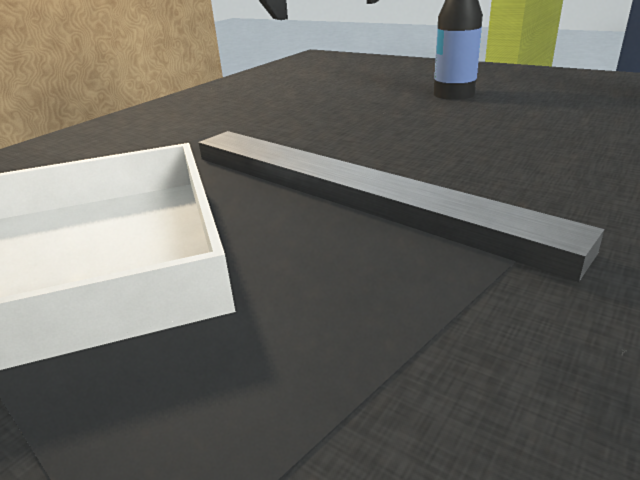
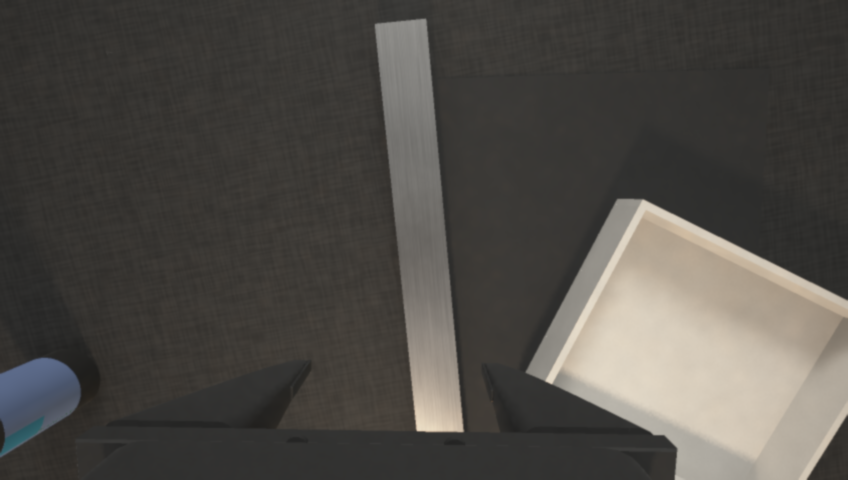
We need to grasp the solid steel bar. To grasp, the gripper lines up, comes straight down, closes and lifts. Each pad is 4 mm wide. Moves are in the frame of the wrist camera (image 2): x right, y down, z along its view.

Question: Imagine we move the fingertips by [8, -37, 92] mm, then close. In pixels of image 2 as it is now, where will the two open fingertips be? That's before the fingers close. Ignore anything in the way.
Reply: [366, 256] and [472, 258]

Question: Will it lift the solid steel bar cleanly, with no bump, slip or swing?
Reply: Yes
